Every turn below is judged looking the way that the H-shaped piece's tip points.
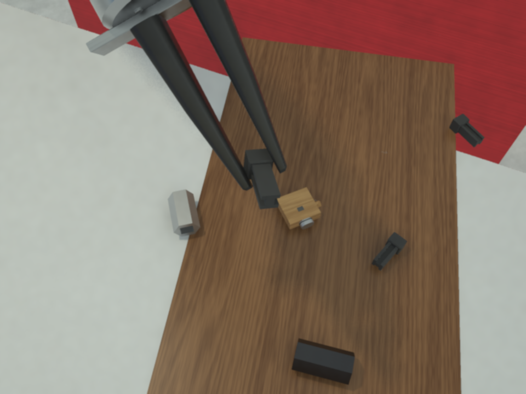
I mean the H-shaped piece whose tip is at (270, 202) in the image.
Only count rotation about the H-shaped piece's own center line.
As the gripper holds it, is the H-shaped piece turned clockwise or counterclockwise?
counterclockwise
